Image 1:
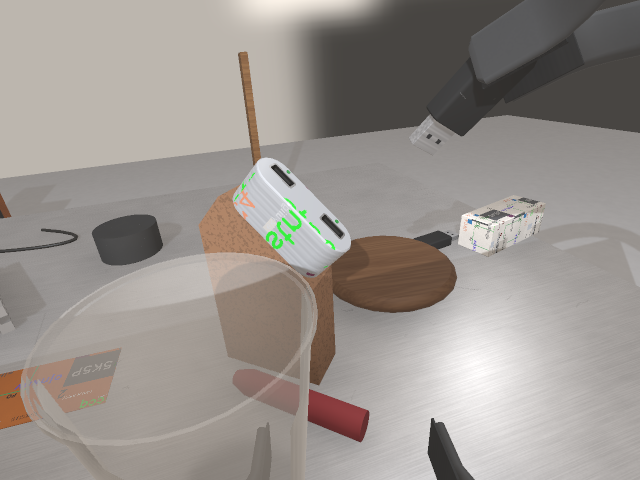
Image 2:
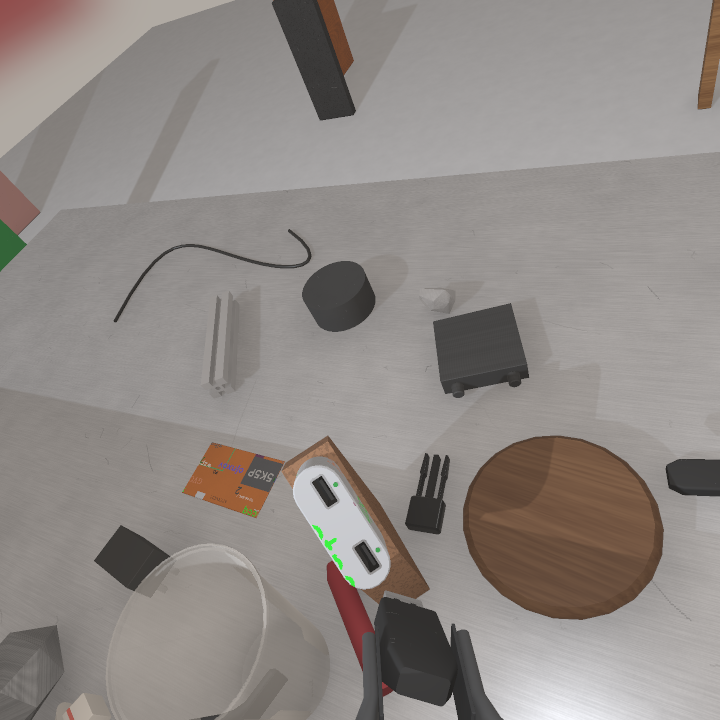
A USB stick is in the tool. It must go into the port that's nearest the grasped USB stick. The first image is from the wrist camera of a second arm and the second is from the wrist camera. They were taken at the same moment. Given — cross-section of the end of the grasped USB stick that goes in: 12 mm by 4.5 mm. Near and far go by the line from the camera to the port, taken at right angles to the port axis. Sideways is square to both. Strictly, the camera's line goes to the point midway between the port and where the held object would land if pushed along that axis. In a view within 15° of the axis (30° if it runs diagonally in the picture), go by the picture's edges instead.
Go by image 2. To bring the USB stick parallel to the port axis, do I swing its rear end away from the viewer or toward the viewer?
Away

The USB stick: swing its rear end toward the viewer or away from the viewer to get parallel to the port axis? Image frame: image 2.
Away

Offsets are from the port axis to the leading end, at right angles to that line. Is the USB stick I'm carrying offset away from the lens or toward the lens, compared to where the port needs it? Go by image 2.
It's offset toward the lens.

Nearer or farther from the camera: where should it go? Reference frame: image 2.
farther

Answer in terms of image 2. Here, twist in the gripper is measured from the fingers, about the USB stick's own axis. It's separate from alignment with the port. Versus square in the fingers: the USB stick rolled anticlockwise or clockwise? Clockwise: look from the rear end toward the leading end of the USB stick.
Clockwise

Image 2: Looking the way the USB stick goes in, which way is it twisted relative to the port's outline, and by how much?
Counterclockwise, 41°

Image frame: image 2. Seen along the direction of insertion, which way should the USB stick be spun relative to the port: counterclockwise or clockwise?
It should be spun clockwise.

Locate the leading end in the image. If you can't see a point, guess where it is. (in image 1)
[420, 146]

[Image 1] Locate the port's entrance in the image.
[332, 226]

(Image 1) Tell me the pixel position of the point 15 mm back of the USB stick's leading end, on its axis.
[450, 115]

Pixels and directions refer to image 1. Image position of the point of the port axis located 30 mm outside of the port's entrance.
[378, 183]

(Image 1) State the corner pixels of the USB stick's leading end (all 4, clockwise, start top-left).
[408, 137], [428, 148], [432, 156], [412, 144]

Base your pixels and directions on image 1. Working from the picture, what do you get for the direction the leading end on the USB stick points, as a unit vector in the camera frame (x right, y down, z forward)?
[-0.54, 0.60, 0.59]

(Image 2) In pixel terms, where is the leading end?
[401, 602]

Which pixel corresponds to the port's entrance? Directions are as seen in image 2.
[367, 557]

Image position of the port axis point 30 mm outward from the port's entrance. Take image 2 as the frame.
[373, 587]

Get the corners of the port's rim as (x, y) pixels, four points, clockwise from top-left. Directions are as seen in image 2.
[353, 547], [363, 541], [380, 566], [370, 573]

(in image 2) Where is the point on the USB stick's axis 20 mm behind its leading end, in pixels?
[408, 631]

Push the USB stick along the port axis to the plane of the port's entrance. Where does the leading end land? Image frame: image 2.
[384, 548]

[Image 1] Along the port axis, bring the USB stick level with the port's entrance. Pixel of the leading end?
[340, 221]
